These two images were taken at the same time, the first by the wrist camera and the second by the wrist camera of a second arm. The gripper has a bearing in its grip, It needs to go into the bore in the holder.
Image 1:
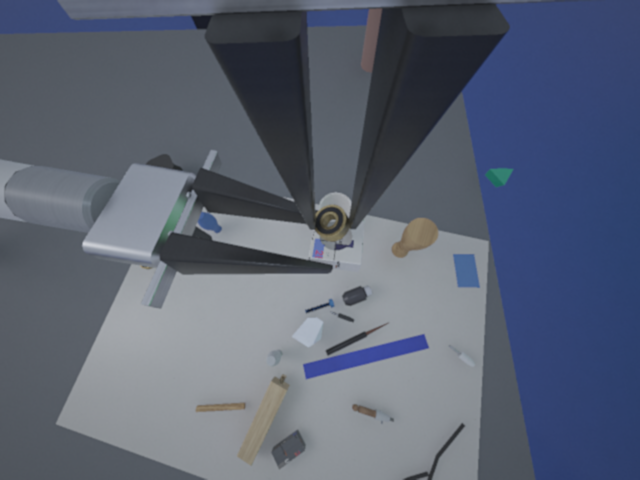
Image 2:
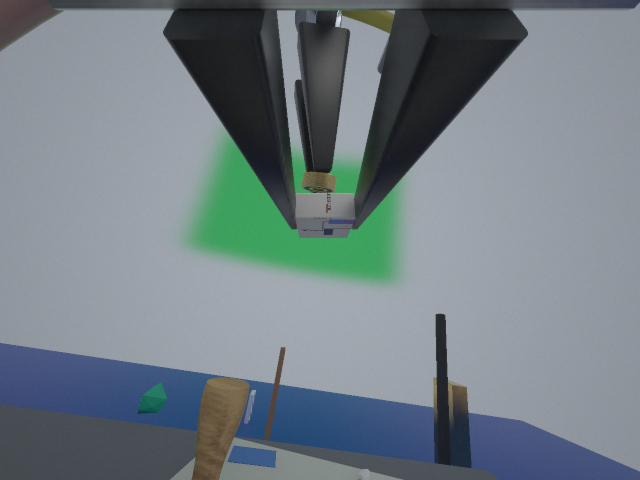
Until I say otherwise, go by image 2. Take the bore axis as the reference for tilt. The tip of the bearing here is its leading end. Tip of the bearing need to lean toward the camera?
Yes
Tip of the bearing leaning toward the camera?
No
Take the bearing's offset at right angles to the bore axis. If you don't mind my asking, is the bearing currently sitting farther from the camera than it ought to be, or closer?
closer
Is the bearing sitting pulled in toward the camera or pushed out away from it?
Pulled in toward the camera, 2.3 mm.
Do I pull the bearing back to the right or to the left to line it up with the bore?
right
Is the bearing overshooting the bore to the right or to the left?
left
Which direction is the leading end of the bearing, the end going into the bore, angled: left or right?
left
